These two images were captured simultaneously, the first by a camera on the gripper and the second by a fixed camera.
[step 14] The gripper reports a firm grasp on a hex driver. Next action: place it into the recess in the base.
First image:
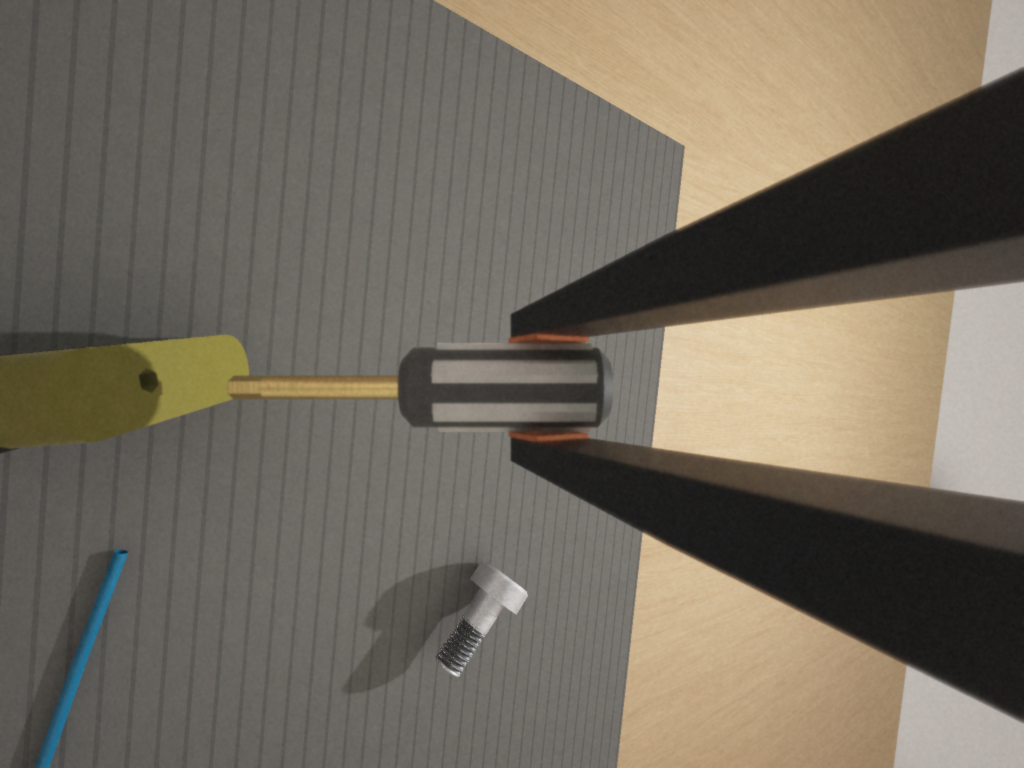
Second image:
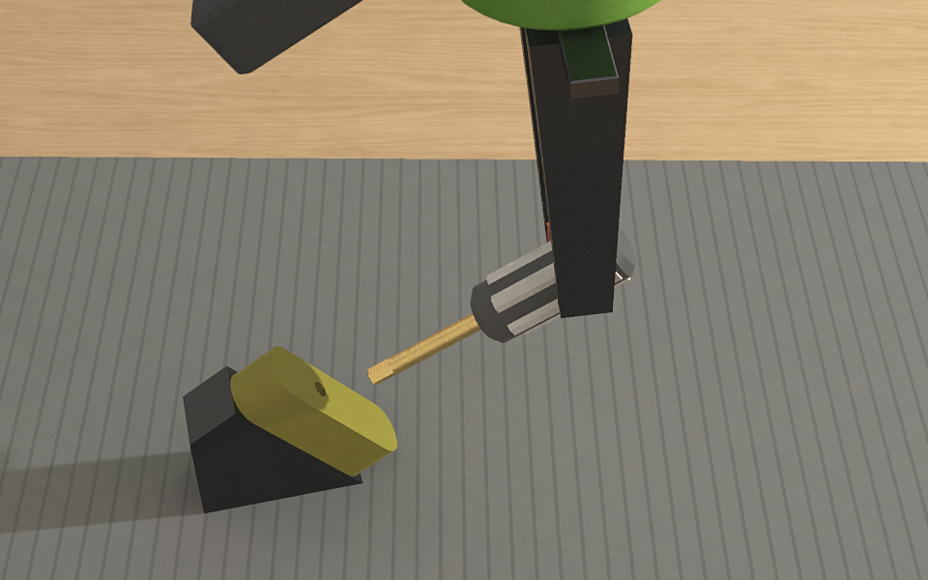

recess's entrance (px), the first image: (148, 380)
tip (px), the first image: (232, 387)
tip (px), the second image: (372, 377)
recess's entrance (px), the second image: (320, 389)
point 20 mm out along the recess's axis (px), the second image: (360, 361)
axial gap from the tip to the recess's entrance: 20 mm
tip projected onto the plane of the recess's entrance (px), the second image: (332, 403)
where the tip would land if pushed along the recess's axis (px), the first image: (167, 392)
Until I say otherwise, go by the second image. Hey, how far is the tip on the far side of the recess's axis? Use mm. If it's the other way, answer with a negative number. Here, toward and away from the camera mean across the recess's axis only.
1
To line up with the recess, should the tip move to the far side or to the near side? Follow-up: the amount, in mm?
1 mm to the near side
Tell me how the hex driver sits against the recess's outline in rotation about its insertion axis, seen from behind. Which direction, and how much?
Clockwise, 9 degrees
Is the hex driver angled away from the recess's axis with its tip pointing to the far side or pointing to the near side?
far side
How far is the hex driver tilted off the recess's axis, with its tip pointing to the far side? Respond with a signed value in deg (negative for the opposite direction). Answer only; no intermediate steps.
2
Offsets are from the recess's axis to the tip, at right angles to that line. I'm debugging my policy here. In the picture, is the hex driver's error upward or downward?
Downward
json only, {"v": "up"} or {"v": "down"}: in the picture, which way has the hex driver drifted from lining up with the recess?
{"v": "down"}
